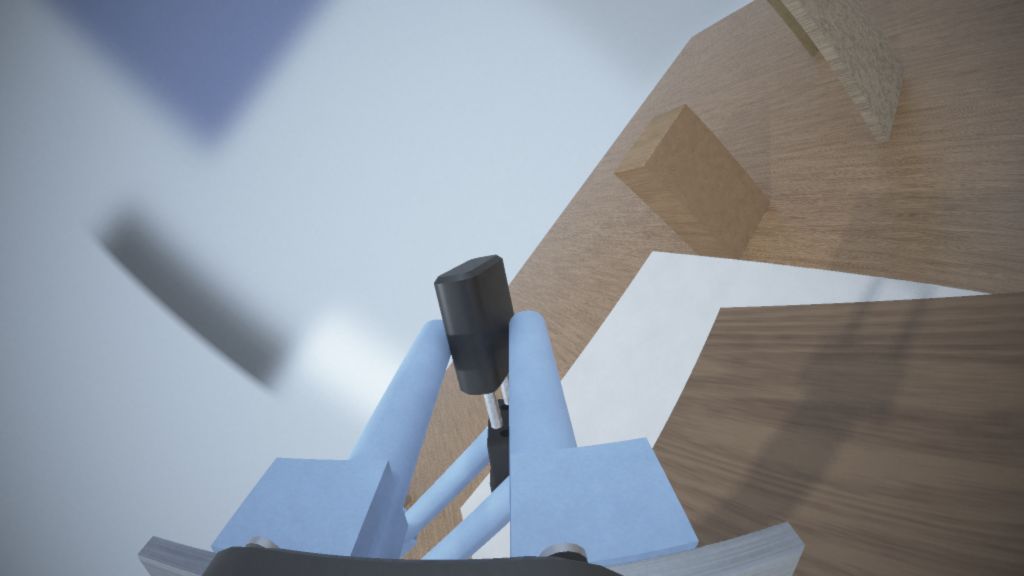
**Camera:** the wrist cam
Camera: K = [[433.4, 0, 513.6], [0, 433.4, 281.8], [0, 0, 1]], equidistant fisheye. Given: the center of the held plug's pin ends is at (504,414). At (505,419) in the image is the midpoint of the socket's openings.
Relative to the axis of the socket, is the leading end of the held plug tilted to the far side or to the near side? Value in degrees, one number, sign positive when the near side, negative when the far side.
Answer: 7

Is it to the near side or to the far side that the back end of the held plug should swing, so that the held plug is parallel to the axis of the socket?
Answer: Near side

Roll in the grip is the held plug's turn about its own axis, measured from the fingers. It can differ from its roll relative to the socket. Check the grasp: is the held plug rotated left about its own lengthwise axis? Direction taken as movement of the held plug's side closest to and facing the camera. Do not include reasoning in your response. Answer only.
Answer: Yes

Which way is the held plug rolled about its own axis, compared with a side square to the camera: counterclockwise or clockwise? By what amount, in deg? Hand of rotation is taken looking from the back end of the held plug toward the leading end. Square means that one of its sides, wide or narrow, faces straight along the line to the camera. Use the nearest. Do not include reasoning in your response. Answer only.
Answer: 21 degrees clockwise

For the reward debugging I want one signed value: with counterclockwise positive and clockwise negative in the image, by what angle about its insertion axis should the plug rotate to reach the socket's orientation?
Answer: 14°

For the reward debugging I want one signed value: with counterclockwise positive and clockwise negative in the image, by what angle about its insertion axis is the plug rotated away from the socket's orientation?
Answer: -14°

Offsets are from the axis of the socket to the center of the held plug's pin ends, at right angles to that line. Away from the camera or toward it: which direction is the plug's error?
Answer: Toward the camera.

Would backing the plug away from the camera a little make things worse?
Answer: No

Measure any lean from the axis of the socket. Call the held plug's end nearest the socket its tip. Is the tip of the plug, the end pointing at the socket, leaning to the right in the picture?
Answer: Yes

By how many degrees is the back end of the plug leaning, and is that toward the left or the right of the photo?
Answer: 5°, toward the left.
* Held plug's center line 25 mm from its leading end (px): (490,356)
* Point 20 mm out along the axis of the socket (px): (500,378)
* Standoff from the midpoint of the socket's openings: 7 mm
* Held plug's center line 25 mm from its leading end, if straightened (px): (497,358)
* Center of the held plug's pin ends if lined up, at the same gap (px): (504,405)
